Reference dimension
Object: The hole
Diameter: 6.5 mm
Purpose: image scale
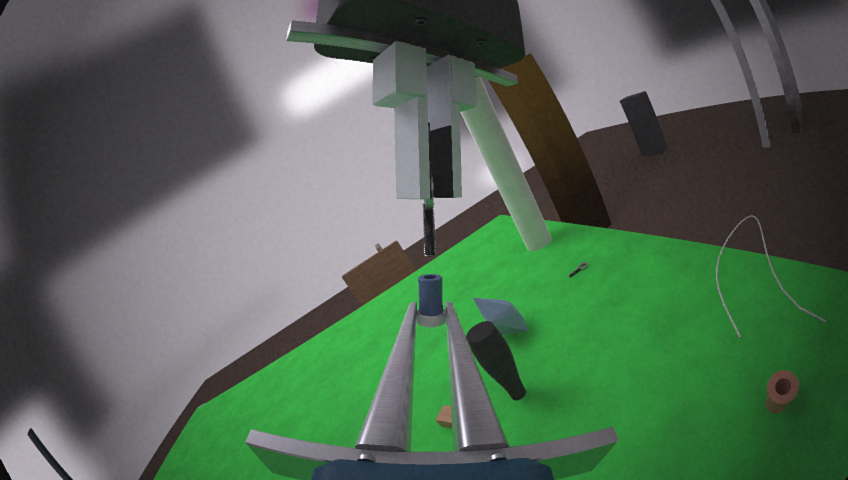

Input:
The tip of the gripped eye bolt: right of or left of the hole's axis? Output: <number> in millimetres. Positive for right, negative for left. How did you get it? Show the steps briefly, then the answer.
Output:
Tip at x=430, y=255, hole at x=430, y=277
Gap along the axis ≈ 11.1 mm
Pushed straight in, it lands at x=430, y=277
Its miss has a component of 0.4 px right
Scale that way ≈ 2.03 px/mm
Offset = 0.4 / 2.03 = 0.2 mm
Answer: 0.2
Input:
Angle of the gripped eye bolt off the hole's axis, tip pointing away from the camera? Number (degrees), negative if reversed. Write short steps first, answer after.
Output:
If it were straight, the gripped eye bolt would be seen about 77° from end-on
It's seen about 78° from end-on
Its tail end leans 78 - 77 = 1° away from the camera, so its tip points toward the camera
Answer: -1
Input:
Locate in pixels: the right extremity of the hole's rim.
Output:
x=436, y=276
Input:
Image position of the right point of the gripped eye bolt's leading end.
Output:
x=436, y=254
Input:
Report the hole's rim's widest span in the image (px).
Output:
13 px
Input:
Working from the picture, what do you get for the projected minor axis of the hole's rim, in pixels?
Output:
4 px
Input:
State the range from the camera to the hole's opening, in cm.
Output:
14.8 cm
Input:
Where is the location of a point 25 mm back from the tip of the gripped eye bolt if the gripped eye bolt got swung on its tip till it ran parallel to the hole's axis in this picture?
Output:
x=428, y=203
